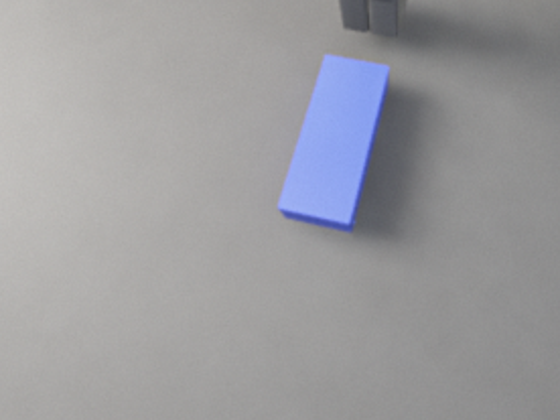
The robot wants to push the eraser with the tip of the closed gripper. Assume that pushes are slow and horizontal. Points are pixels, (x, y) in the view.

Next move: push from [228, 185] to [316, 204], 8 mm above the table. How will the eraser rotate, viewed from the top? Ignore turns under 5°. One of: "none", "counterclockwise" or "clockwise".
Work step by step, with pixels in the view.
In the view, it goes mostly right.
The center of mass is at [338, 140].
The push's line passes below the center of mass.
Pushing right, below the center of mass, turns it counterclockwise.
Answer: counterclockwise
